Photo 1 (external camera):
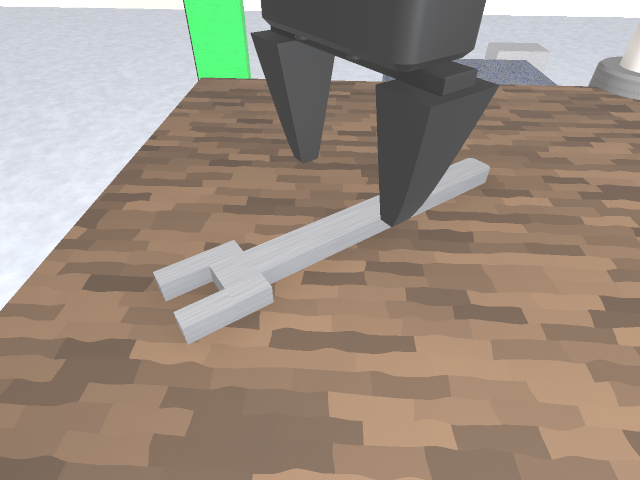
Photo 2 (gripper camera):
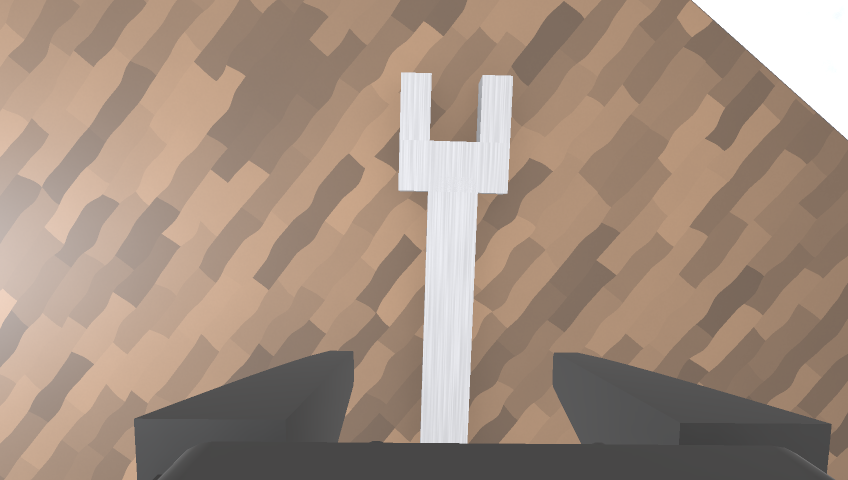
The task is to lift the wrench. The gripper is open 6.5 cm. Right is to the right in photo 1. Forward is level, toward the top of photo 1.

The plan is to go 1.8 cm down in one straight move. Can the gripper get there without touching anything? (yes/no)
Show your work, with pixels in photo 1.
Path of the gripper's tip: [345, 186] to [344, 213]
Height above the table: 3.4 cm to 1.6 cm
Nothing is in the way.
Answer: yes
